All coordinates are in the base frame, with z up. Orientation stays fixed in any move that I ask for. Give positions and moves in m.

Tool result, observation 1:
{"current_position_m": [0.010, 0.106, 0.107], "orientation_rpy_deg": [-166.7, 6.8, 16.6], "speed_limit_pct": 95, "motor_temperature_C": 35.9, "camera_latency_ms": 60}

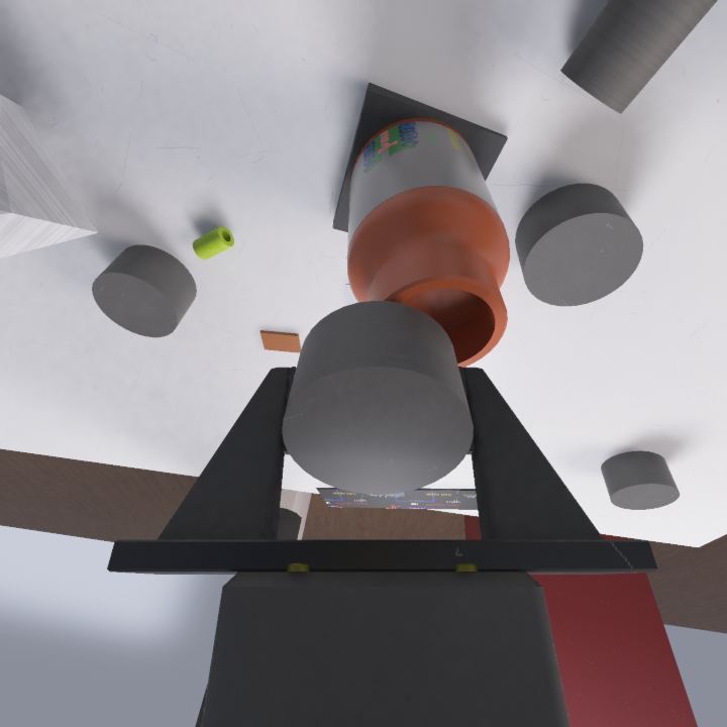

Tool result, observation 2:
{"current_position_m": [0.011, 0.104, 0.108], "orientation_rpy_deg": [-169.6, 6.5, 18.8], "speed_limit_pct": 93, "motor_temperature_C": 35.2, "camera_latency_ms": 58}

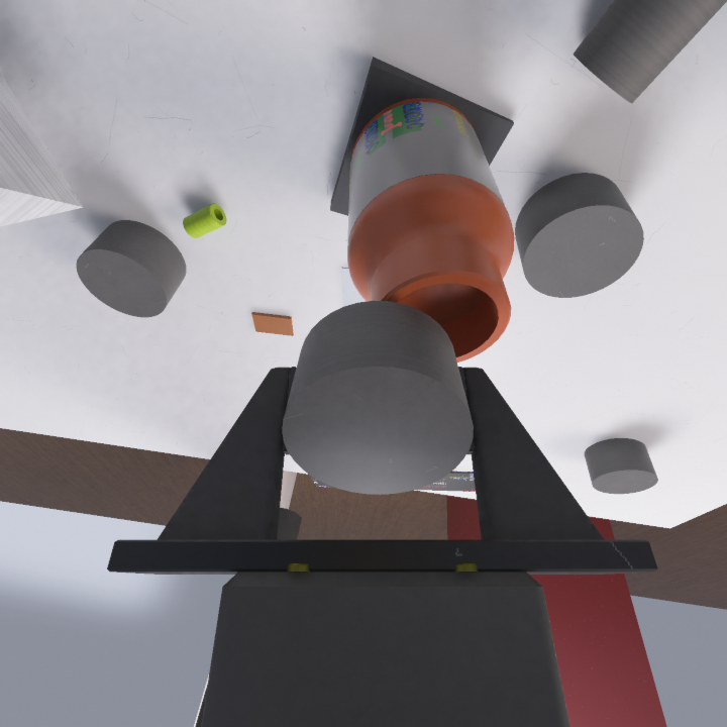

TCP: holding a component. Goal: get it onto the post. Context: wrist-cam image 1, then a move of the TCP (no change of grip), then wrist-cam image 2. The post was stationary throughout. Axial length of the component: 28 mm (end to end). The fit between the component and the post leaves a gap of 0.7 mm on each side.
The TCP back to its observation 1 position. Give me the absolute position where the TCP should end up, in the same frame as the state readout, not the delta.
[0.010, 0.106, 0.107]
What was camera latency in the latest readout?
58 ms
